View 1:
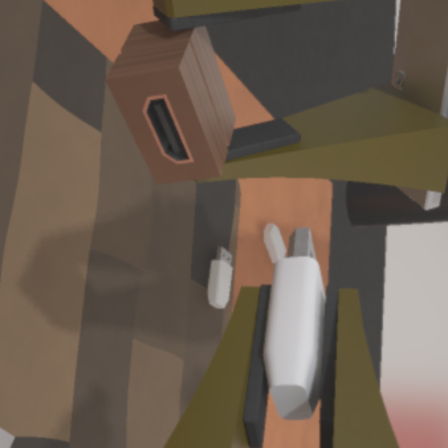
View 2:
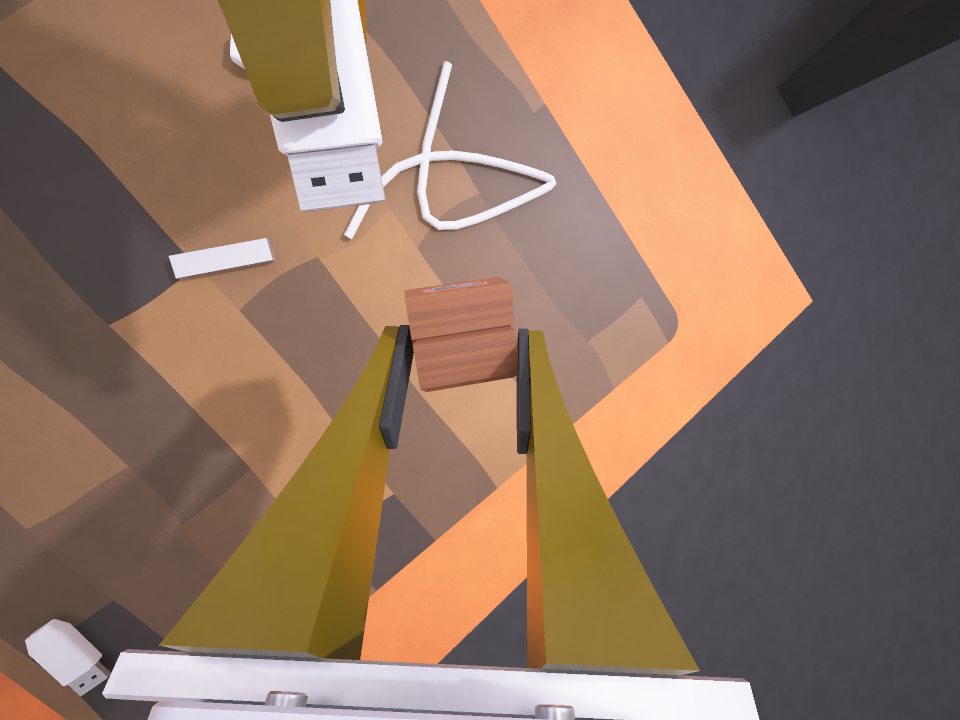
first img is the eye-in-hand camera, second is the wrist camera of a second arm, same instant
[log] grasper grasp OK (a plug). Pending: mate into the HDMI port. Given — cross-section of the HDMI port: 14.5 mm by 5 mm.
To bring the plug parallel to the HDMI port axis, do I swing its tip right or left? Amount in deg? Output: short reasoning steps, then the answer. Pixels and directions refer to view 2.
Tip at (345, 206)
10 mm back along its center line: (332, 143)
If it were straight, that would be at (332, 143)
The difference has a component of 0.6 px left
At about 6.14 px/mm, that's 0.6 / 6.14 = 0.1 mm
Its back end leans asin(0.1 / 10) = 1° that way, so its tip points right
Answer: left, 1°
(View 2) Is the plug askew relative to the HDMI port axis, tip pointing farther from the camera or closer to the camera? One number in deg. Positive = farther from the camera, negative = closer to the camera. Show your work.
Tip at (345, 206)
10 mm back along its center line: (332, 143)
If it were straight, that would be at (332, 143)
The difference has a component of 0.4 px closer to the camera
At about 1.47 px/mm, that's 0.4 / 1.47 = 0.3 mm
Its back end leans asin(0.3 / 10) = 2° that way, so its tip points farther from the camera
Answer: 2
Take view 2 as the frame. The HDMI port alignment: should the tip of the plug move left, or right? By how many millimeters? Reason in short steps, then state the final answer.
Tip at (345, 206), HDMI port at (454, 286)
Gap along the axis ≈ 19.5 mm
Pushed straight in, it lands at (367, 316)
Its miss has a component of 89.8 px left
Scale that way ≈ 4.63 px/mm
Offset = 89.8 / 4.63 = 19.4 mm
Answer: right, 19.4 mm
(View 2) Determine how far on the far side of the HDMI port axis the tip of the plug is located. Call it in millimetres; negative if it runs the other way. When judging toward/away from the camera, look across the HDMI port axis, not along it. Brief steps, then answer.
View 2: tip at (345, 206), HDMI port at (454, 286)
View 1: tip at (304, 252), HDMI port at (166, 131)
Let g be the gap along the axis, d the offset away from view 2's camera, and s the offset to the right in view 2
s ≈ -19.4 mm
In view 2 it looks 15.9 mm out along the axis: 0.99 g + 0.12 d + 0.01 s = 15.9
In view 1 it looks 33.6 mm across the axis (right is positive): -0.77 d - 0.63 s = 33.6
Solving: g = 19.6 mm, d = -27.8 mm
Answer: -27.8
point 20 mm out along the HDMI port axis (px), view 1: (143, 192)
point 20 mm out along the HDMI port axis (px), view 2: (443, 201)
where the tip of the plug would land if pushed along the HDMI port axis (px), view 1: (311, 192)
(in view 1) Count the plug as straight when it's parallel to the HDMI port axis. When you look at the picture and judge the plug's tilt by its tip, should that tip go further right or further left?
The tip should go further right.
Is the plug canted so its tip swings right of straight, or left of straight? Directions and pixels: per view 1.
Left
